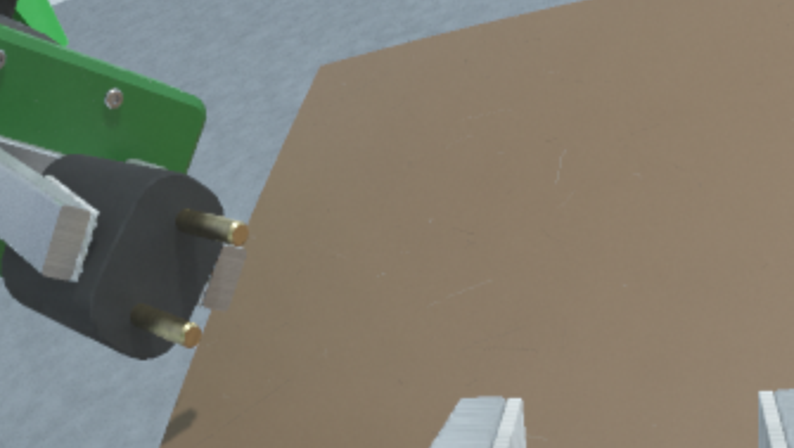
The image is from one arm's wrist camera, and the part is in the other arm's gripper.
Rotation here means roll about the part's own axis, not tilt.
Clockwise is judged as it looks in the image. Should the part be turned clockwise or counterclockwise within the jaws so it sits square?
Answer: Counterclockwise

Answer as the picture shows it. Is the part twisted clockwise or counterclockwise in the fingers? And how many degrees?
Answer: 15° clockwise

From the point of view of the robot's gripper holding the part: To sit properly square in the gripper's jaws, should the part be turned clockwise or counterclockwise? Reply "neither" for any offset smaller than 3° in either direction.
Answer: Clockwise

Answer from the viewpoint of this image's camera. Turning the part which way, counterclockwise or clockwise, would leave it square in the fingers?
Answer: Counterclockwise
